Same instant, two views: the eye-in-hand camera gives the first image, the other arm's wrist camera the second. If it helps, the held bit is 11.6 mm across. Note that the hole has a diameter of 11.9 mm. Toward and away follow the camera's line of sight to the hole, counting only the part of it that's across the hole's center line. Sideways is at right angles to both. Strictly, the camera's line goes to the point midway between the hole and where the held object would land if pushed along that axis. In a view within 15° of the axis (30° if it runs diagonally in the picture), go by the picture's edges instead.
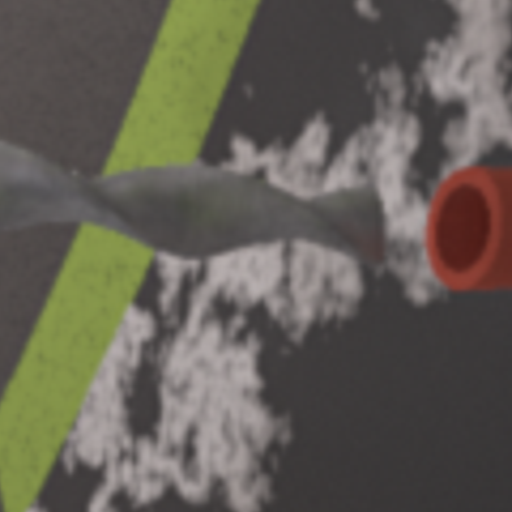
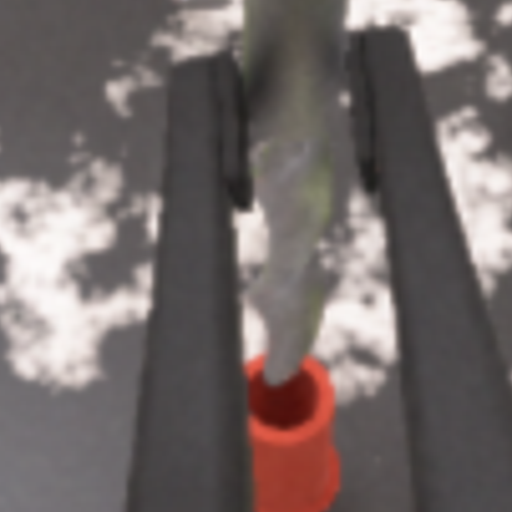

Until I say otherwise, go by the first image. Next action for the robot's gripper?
It's lined up and straight, so slide it straight in.
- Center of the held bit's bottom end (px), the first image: x=374, y=225
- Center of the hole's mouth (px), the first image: x=462, y=228
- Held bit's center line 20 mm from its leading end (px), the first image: x=238, y=216
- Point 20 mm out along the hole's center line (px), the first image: x=339, y=224
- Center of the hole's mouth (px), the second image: x=282, y=395
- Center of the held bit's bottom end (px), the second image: x=283, y=353
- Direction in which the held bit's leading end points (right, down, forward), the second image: [-0.01, 0.40, 0.92]
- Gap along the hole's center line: 15 mm
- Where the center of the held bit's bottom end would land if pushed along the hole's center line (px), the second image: x=282, y=396
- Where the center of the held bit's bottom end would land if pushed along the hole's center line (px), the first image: x=462, y=228
